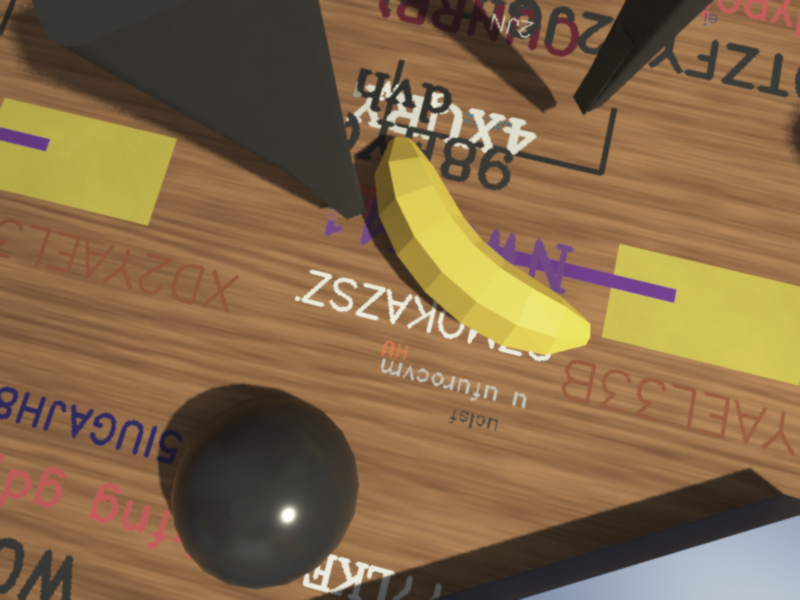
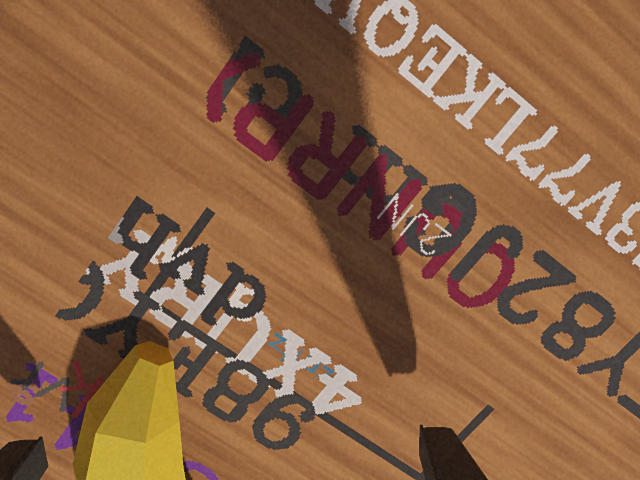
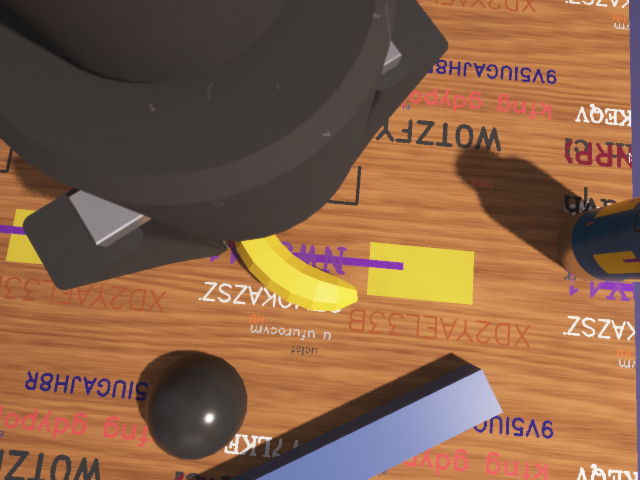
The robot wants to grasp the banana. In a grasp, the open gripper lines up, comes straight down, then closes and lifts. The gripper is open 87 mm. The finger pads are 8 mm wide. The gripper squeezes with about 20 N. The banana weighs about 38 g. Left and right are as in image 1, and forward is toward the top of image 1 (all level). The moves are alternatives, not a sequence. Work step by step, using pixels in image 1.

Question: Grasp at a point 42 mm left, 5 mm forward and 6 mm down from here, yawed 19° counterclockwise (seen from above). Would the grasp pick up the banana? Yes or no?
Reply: Open fingertips: (268, 226) and (439, 74)
Their height above the table: 9 mm
Way in: clear.
Between the pads: nothing. They close 3 mm to the side of it.
Answer: No

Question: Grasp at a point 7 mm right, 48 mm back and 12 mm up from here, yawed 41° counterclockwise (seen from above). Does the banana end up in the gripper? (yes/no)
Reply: Open fingertips: (445, 401) and (550, 160)
Their height above the table: 27 mm
Way in: clear.
Between the pads: nothing. They close 3 mm short of it.
Answer: no

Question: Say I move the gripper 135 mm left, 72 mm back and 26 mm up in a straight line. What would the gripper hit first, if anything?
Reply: Path of the gripper's tip: (470, 153) to (19, 351)
Height above the table: 14 mm to 41 mm
Nothing is in the way.
Answer: Nothing
